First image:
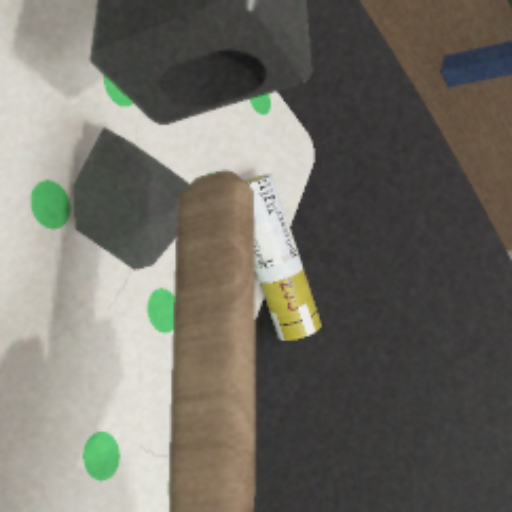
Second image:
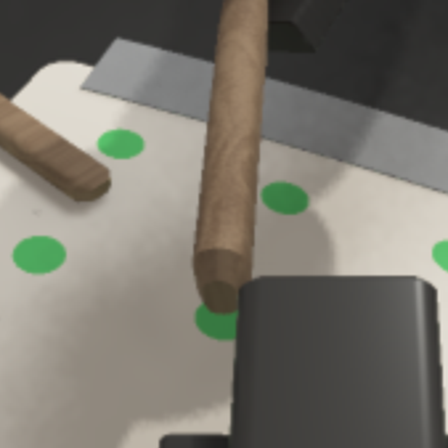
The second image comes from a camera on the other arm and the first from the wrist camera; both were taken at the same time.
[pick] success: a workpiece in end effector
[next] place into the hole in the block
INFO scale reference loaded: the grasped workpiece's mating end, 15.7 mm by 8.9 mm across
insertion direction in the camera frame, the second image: [0.00, 0.86, -0.50]
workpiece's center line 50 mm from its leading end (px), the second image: (239, 80)
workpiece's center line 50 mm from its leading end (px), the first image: (212, 421)
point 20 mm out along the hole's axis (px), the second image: (319, 228)
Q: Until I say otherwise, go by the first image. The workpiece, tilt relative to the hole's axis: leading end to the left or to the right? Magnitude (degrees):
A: 0.0°
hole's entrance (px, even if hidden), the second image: (318, 336)
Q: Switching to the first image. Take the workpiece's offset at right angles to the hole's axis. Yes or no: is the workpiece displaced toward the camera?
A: No
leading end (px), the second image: (220, 298)
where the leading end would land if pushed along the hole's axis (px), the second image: (215, 363)
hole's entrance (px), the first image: (212, 79)
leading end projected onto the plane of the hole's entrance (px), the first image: (216, 132)
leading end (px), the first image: (215, 180)
